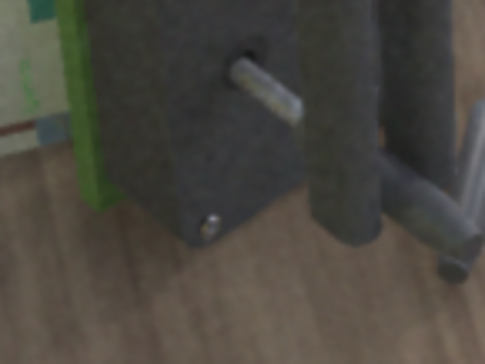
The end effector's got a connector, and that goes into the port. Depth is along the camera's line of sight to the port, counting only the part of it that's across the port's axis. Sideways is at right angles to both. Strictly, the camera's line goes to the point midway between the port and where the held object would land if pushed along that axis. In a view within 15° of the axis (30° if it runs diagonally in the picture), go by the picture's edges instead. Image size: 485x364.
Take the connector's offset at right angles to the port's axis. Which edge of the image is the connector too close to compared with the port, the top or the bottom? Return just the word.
bottom
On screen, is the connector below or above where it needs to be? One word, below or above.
below
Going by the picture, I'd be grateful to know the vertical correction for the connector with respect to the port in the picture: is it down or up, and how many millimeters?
Up, 1 mm
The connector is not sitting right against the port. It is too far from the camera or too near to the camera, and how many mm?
Too near to the camera, by 3 mm.
